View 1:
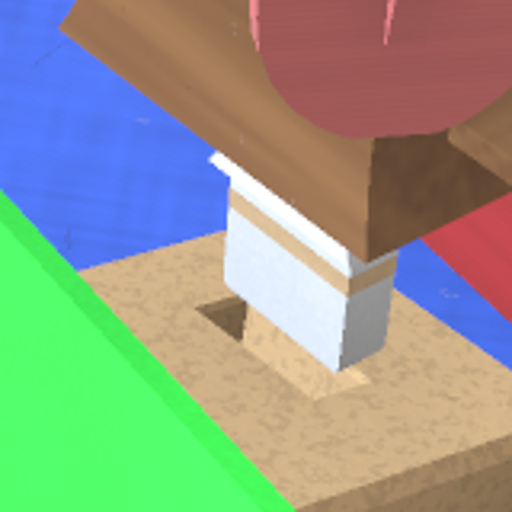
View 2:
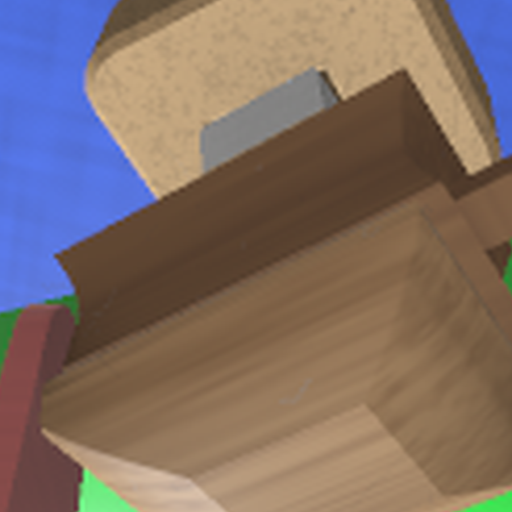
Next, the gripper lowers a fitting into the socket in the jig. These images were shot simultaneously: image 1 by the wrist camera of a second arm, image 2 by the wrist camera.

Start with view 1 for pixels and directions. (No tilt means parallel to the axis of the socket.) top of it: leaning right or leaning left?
left
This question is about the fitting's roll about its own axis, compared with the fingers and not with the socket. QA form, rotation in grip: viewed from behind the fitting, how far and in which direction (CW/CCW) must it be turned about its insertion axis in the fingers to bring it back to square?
29° CW
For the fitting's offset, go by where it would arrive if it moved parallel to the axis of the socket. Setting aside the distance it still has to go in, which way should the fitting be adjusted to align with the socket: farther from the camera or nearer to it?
Nearer
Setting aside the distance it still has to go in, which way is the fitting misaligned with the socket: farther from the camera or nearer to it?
Farther
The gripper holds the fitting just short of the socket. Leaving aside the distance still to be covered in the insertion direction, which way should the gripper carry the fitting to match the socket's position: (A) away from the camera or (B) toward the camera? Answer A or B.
B
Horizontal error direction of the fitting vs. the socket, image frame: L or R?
R
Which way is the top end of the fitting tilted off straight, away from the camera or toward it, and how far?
Toward the camera, 10 degrees
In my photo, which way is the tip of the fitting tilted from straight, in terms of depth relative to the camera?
Away from the camera
